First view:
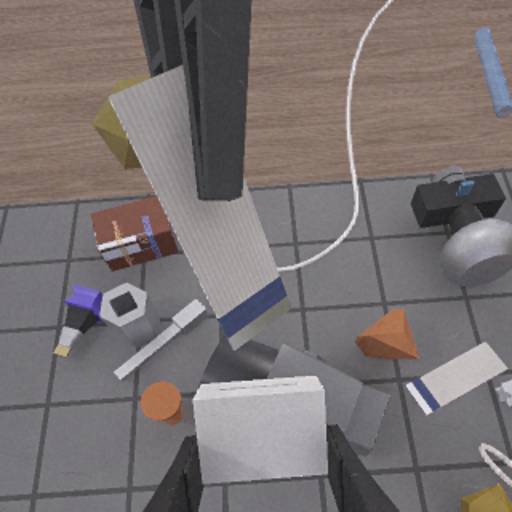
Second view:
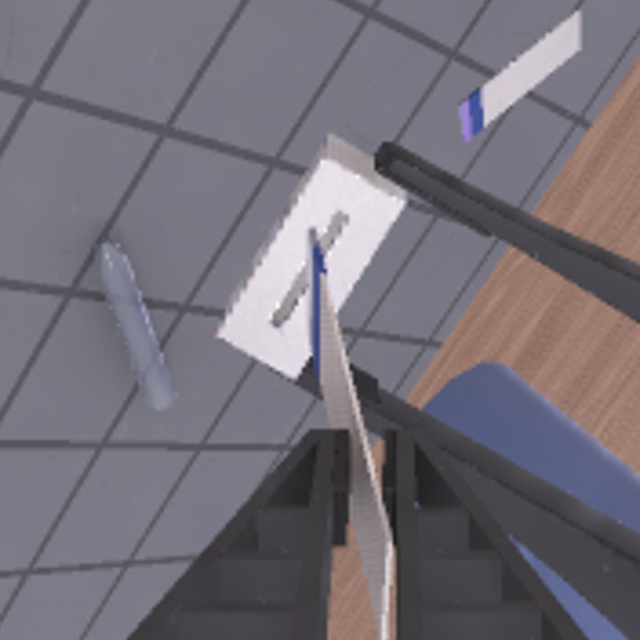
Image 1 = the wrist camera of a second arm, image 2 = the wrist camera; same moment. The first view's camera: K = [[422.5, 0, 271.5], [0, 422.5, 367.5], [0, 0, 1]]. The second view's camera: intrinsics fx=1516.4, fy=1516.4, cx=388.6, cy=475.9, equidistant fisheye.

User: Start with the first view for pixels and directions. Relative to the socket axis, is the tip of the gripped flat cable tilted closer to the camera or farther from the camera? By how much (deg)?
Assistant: 24° farther
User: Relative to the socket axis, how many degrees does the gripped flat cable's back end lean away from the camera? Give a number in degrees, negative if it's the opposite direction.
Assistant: -24
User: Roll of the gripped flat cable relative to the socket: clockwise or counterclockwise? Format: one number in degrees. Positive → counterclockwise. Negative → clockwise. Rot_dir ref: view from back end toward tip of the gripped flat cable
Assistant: 32
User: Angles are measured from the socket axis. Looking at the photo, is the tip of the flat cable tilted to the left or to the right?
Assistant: To the right.
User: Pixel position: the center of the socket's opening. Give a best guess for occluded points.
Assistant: (258, 386)
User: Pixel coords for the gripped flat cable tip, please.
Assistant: (262, 328)
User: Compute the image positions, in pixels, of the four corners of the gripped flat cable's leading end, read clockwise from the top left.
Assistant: (232, 349), (289, 307), (291, 308), (234, 350)
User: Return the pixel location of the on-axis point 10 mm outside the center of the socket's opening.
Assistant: (255, 350)
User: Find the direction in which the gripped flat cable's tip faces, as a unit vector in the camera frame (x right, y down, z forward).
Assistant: [0.33, 0.75, 0.58]
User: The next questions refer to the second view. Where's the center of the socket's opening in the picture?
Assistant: (309, 270)
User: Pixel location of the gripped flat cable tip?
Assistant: (311, 282)
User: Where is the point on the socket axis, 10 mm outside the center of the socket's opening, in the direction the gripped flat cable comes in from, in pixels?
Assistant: (305, 286)
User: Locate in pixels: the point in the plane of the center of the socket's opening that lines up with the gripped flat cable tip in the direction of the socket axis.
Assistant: (316, 257)
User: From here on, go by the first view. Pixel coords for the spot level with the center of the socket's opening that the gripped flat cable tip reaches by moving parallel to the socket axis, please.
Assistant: (267, 385)
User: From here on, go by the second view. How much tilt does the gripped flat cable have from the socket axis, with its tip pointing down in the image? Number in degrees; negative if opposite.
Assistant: -26
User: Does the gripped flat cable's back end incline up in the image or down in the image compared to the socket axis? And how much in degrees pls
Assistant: 26° down
